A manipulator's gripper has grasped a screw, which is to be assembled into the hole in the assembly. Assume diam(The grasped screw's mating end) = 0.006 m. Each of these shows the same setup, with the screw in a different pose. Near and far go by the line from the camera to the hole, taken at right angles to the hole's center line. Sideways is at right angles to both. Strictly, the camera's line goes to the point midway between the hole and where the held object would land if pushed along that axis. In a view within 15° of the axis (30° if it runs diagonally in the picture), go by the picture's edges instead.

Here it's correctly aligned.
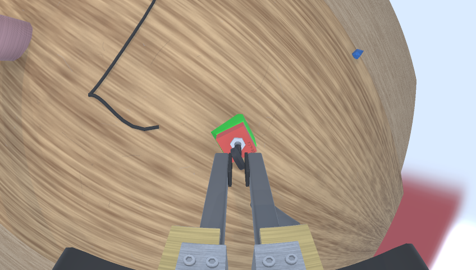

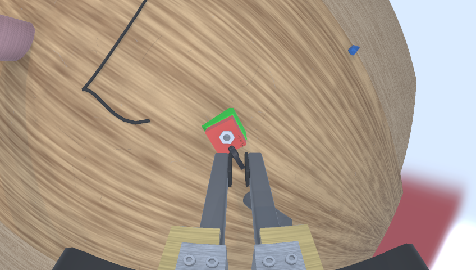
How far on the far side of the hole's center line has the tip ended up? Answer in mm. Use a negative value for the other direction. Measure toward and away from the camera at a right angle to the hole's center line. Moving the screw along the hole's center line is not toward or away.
6.9

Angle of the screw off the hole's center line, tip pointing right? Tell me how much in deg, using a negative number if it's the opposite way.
-14
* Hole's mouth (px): [226, 137]
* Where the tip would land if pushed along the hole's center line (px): [231, 145]
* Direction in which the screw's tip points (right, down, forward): [-0.24, -0.33, 0.91]

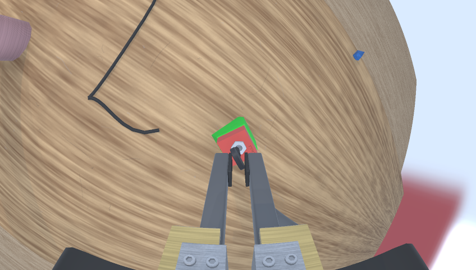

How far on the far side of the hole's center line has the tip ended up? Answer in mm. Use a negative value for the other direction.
0.2

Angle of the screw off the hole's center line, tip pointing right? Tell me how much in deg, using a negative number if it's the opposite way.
-4
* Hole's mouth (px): [238, 148]
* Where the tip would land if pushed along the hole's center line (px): [236, 148]
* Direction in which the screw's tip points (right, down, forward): [-0.06, -0.26, 0.96]

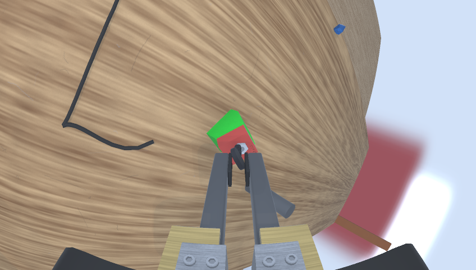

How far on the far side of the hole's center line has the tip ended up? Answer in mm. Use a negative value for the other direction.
-5.2

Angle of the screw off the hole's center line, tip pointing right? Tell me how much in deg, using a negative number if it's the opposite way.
8
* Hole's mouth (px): [240, 149]
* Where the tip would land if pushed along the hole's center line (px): [237, 146]
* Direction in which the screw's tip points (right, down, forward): [0.00, -0.38, 0.92]

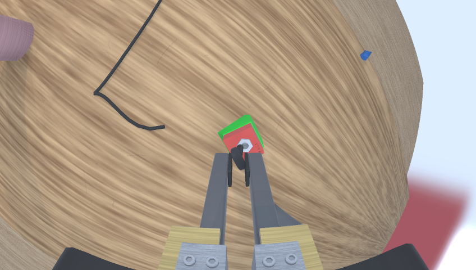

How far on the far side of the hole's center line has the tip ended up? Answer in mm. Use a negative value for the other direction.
0.4

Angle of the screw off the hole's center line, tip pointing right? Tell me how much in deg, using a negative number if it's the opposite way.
3
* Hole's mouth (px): [244, 145]
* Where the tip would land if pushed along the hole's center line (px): [240, 146]
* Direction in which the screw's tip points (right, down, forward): [0.09, -0.38, 0.92]

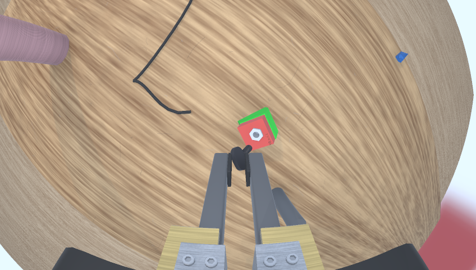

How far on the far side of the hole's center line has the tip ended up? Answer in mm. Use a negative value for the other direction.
1.6

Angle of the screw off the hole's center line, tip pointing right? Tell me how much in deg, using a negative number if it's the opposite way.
8
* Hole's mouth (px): [256, 134]
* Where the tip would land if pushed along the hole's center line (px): [255, 136]
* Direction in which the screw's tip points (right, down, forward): [0.44, -0.36, 0.82]

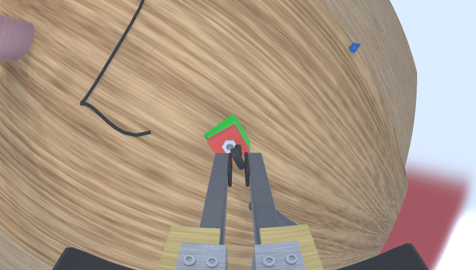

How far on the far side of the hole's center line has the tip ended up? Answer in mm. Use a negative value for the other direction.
-0.3

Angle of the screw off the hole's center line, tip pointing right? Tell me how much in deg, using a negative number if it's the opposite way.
0
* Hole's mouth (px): [229, 147]
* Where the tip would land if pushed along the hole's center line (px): [237, 147]
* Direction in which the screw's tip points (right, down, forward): [0.00, -0.38, 0.92]
